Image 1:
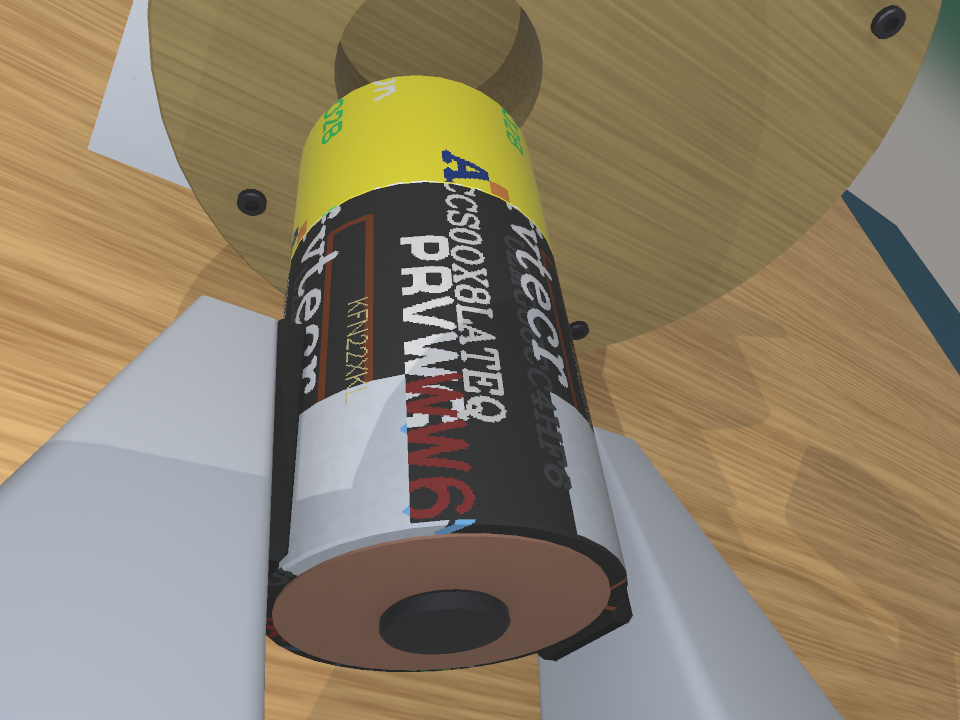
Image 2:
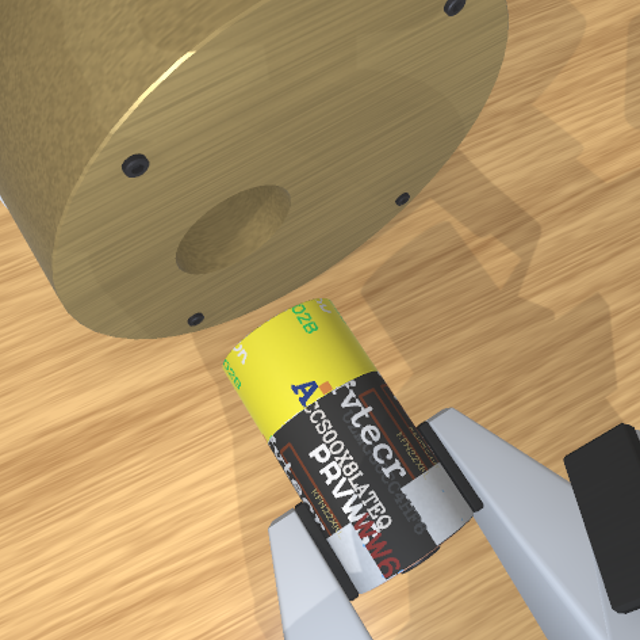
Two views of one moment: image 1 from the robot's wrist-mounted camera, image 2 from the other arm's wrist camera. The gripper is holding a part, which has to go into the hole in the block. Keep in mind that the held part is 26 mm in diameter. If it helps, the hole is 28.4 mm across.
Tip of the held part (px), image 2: (277, 334)
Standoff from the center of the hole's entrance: 24 mm
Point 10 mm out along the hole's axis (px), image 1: (447, 119)
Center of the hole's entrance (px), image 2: (235, 231)
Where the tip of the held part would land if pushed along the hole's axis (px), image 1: (404, 74)
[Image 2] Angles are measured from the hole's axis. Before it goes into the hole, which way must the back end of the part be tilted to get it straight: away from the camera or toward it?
The back end must be tilted 2° toward the camera.
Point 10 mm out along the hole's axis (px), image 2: (259, 267)
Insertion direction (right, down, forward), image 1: [-0.12, -0.75, 0.65]
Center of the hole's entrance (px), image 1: (440, 79)
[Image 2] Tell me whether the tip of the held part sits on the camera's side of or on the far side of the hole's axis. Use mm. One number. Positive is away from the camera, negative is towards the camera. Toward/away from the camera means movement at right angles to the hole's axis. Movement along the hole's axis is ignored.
1
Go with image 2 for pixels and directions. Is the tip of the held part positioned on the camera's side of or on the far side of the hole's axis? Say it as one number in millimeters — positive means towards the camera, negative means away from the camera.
-1
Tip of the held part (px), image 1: (417, 180)
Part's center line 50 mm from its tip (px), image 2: (417, 554)
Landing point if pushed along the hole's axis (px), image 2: (217, 245)
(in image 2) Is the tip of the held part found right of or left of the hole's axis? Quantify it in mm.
Left, 5 mm
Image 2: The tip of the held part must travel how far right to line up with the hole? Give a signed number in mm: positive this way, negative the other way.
5
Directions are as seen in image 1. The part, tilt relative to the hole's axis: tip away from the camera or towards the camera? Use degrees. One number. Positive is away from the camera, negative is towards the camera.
-1
